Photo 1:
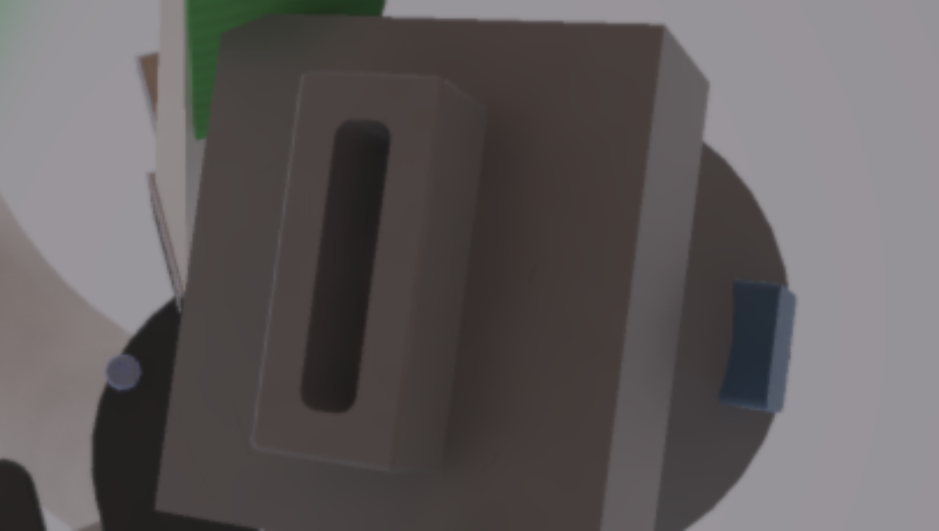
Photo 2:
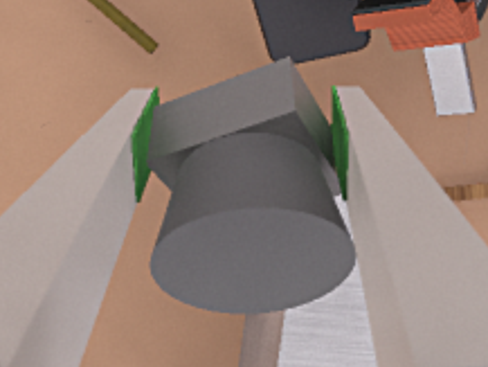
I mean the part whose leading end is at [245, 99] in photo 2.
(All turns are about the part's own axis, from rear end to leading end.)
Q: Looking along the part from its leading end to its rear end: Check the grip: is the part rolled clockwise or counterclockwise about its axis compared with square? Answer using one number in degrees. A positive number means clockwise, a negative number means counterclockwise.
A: 24
